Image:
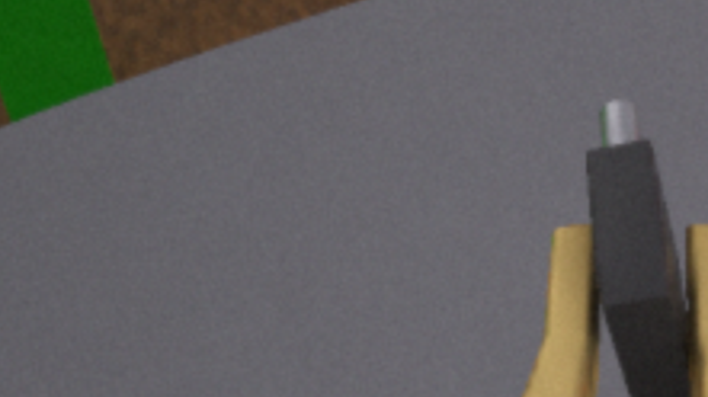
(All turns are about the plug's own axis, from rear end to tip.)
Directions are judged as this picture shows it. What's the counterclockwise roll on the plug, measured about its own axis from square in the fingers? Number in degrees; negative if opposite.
11
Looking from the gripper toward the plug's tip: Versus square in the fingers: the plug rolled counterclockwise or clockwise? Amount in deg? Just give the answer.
11° counterclockwise
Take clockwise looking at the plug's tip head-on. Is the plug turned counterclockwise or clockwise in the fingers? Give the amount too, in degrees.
11° clockwise
